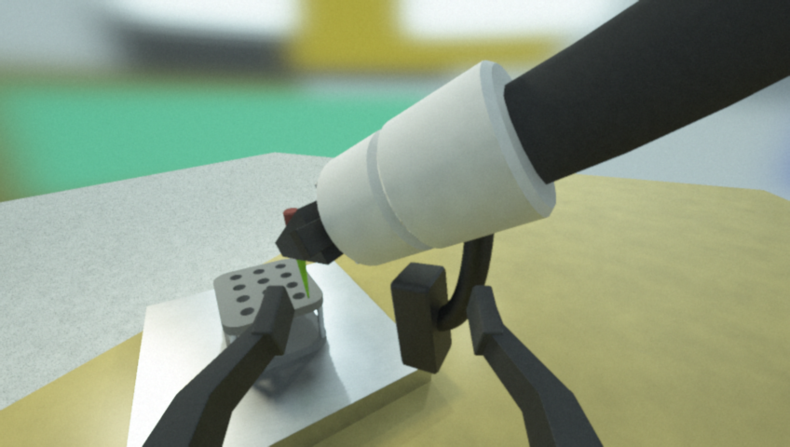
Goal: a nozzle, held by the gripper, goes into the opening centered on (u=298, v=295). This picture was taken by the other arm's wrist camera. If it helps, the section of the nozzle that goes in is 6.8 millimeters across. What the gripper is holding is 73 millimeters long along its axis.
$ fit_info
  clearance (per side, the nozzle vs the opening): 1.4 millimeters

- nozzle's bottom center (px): (308, 297)
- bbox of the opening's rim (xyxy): [292, 292, 305, 299]
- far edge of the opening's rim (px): (298, 292)
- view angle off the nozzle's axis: 52.4°
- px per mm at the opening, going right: 1.4
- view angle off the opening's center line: 57.6°
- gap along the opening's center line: 2 mm
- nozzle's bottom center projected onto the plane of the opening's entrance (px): (308, 300)
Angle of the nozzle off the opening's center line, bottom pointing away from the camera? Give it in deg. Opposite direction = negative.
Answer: 4.6
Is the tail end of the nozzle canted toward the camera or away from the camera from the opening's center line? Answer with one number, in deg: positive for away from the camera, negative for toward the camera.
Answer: -4.6
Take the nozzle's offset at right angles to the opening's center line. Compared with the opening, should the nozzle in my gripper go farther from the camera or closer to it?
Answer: It should go farther from the camera.
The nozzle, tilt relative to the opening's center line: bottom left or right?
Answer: right
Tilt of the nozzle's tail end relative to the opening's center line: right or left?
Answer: left
